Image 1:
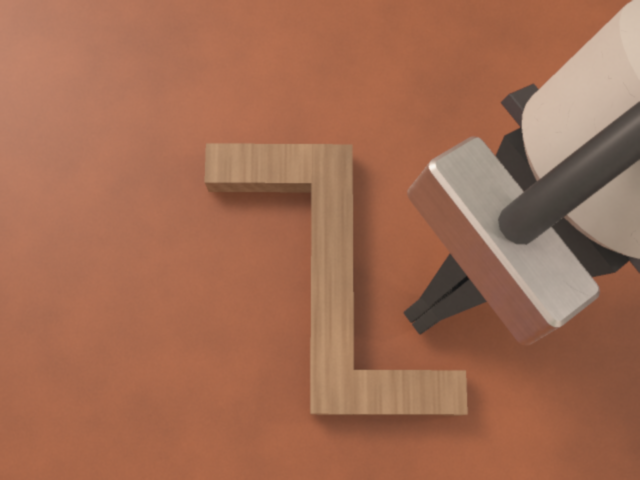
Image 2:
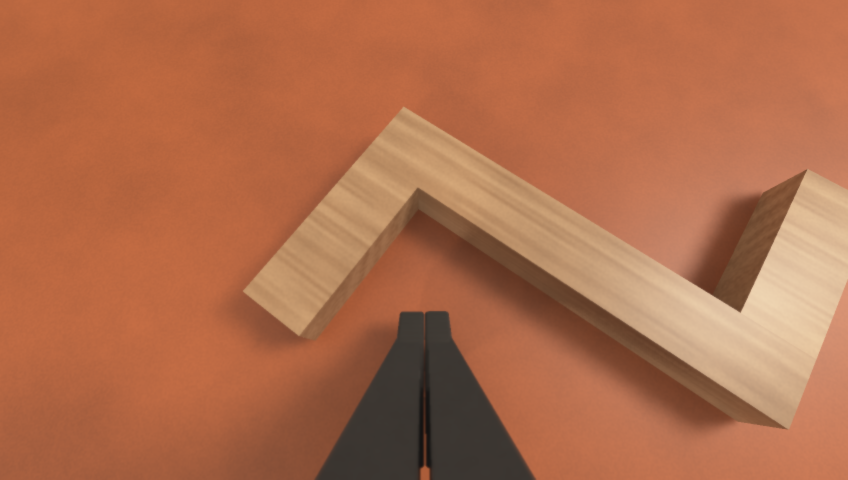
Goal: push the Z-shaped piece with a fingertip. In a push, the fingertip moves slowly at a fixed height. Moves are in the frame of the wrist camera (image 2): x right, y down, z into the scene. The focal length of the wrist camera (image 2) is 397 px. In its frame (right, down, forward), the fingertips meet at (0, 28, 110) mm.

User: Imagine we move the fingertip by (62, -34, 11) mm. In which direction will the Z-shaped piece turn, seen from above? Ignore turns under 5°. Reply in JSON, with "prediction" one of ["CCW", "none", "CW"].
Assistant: {"prediction": "none"}

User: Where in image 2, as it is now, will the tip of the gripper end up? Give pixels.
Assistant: (628, 220)

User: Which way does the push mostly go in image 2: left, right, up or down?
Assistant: right

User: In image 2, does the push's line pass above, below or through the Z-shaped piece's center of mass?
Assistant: Through it

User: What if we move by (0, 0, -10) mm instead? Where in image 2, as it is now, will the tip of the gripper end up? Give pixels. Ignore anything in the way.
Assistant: (424, 353)

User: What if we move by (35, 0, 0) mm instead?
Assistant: (550, 342)

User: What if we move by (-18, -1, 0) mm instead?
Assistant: (360, 339)
